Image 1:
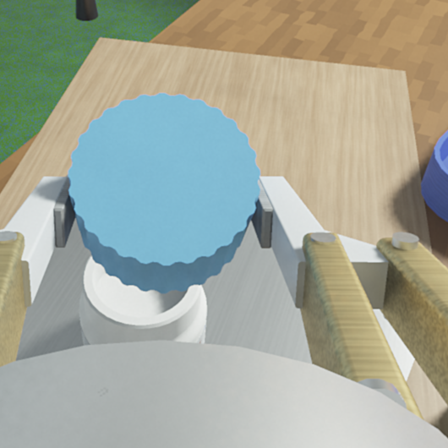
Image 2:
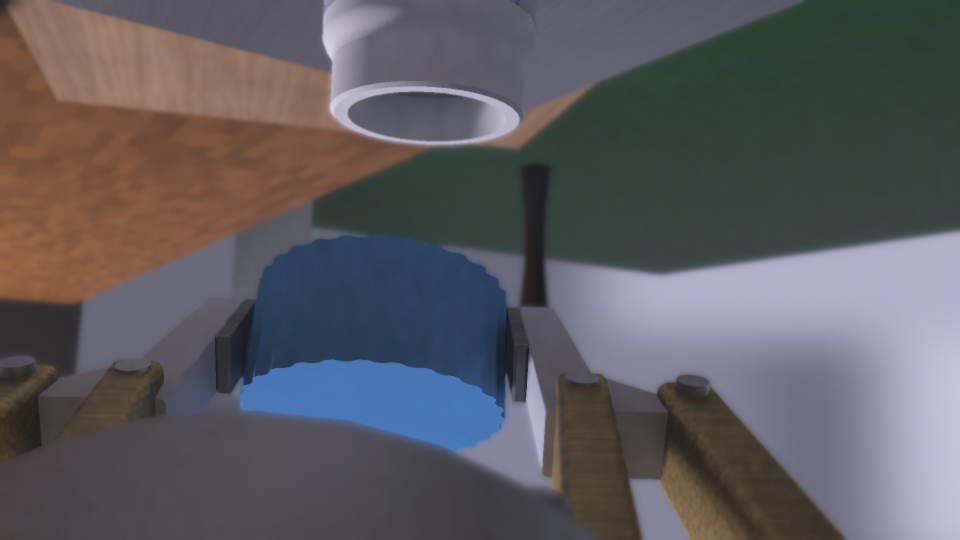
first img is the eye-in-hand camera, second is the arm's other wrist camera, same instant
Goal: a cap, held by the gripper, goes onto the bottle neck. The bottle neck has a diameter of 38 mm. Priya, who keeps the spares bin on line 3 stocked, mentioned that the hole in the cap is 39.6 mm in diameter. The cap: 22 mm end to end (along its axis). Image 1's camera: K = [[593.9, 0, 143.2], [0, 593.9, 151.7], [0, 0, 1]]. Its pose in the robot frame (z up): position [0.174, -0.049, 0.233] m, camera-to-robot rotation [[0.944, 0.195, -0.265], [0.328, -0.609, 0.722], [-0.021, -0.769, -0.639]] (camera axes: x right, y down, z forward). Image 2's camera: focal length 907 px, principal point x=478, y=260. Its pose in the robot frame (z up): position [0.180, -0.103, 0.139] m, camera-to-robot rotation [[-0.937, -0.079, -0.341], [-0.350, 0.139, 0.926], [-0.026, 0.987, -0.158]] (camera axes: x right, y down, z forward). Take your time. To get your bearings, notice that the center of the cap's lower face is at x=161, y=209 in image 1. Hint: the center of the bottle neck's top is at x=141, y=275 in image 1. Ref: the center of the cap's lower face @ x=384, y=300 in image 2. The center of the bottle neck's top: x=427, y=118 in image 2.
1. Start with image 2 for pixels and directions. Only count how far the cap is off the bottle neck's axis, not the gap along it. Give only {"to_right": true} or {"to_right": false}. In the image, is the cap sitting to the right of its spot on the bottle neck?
{"to_right": false}
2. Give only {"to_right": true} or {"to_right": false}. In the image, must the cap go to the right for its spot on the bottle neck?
{"to_right": true}
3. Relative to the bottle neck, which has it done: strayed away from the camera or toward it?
toward
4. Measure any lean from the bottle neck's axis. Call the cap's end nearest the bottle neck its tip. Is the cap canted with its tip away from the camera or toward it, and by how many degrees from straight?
Tip away from the camera, 21°
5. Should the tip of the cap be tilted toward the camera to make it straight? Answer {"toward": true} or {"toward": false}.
{"toward": true}
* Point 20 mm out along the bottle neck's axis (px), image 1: x=140, y=231
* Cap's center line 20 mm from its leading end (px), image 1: x=163, y=176
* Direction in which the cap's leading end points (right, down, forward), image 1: [0.00, 0.48, 0.88]
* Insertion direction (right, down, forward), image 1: [0.02, 0.77, 0.64]
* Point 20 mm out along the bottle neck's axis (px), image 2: x=423, y=218
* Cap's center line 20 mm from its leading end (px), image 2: x=374, y=403
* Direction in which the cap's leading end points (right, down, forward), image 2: [0.04, -0.86, 0.51]
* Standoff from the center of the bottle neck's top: 37.1 mm
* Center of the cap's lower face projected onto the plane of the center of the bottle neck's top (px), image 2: x=392, y=104
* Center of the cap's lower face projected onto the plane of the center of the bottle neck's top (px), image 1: x=161, y=295
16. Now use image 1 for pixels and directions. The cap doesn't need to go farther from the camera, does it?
Yes, it does.
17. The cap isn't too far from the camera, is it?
No, it isn't.
